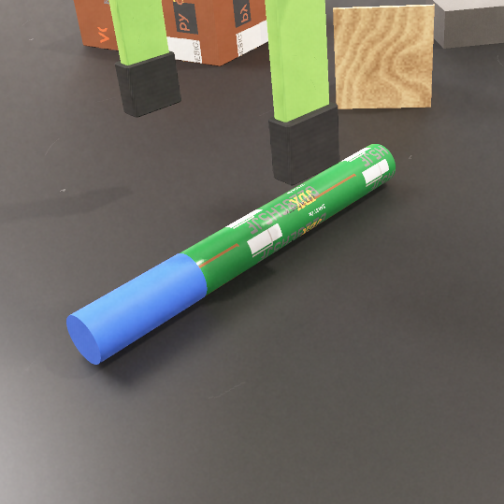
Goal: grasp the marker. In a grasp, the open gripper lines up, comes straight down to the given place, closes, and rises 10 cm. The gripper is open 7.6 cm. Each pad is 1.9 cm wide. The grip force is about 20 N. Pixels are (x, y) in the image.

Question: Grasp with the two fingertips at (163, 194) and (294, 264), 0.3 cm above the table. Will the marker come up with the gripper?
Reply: Yes.
